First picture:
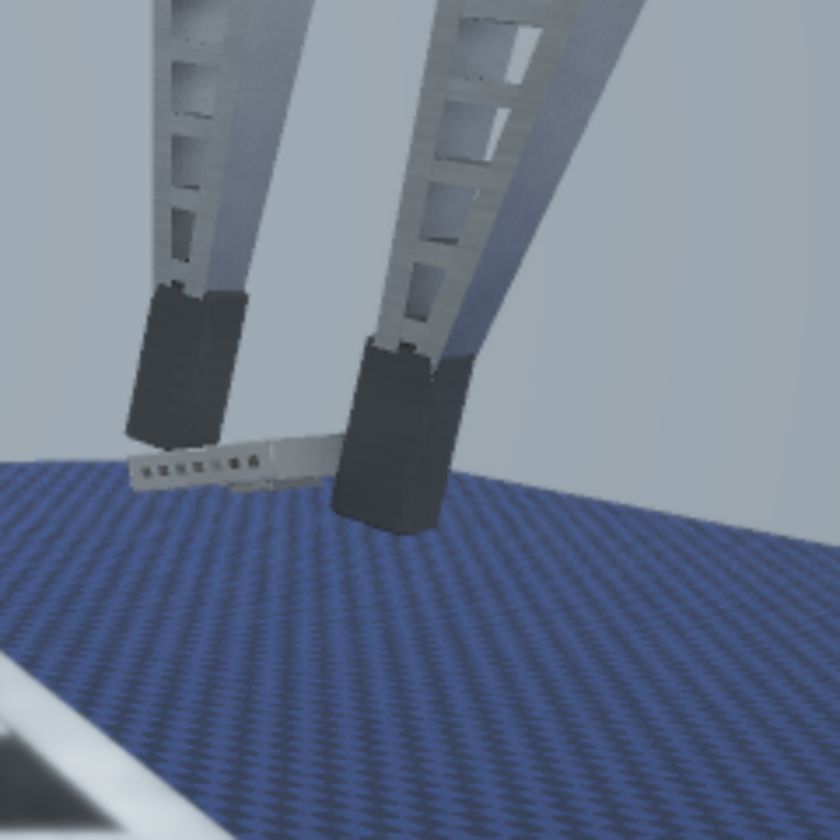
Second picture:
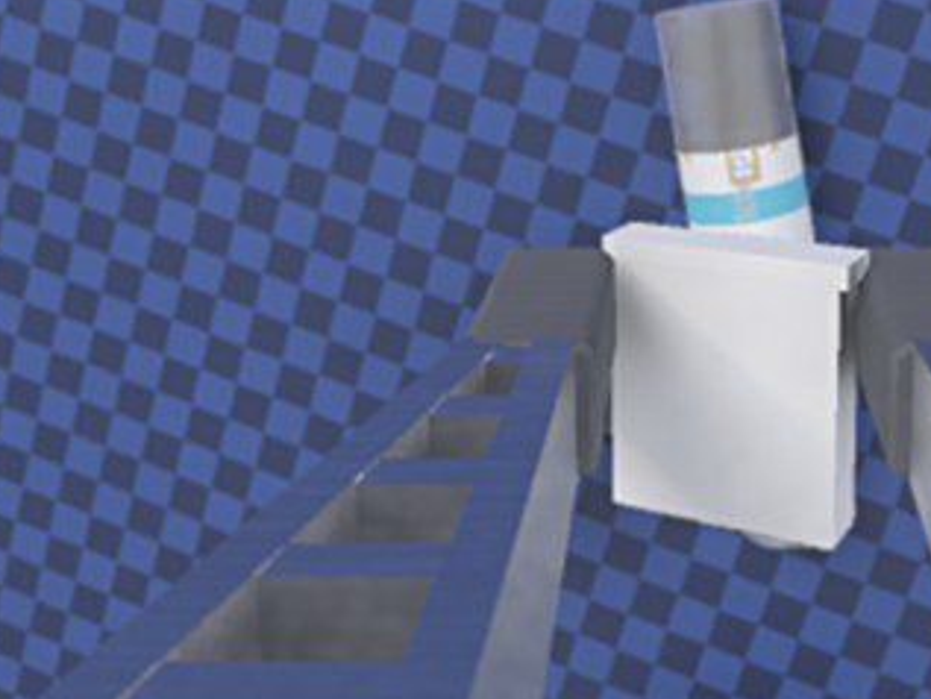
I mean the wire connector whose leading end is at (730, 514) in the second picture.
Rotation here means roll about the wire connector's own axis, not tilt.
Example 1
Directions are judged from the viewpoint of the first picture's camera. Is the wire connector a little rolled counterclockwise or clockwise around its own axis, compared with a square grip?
Counterclockwise
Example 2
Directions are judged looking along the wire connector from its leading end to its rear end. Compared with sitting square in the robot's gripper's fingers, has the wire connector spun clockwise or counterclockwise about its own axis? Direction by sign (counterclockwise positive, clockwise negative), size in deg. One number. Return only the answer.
+25
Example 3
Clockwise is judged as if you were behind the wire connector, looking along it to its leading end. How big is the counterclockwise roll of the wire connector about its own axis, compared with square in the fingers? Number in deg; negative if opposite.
-25
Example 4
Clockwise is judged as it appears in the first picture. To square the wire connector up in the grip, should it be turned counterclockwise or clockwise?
Clockwise
